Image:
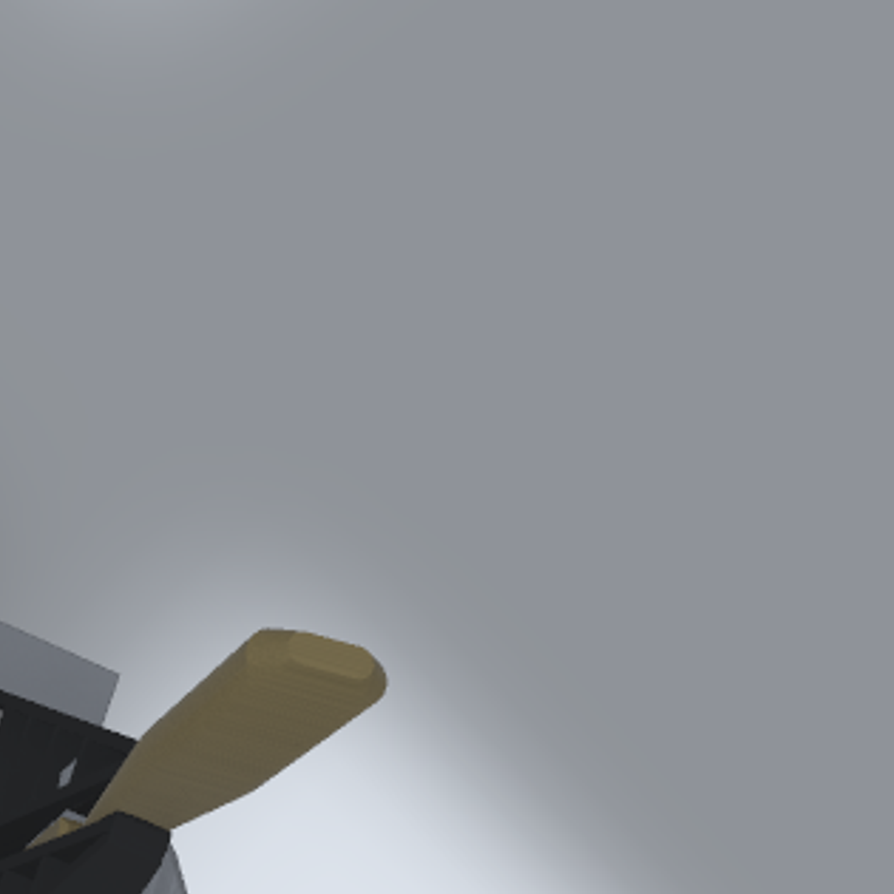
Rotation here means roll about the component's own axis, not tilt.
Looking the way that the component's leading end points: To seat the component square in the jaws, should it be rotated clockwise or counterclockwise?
Counterclockwise
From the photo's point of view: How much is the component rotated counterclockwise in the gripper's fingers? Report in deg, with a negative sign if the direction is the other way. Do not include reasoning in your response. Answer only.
8
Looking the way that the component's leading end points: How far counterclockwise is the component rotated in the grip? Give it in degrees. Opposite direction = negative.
-8
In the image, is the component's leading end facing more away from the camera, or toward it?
Toward
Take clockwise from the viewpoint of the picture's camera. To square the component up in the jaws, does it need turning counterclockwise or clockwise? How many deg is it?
8° clockwise
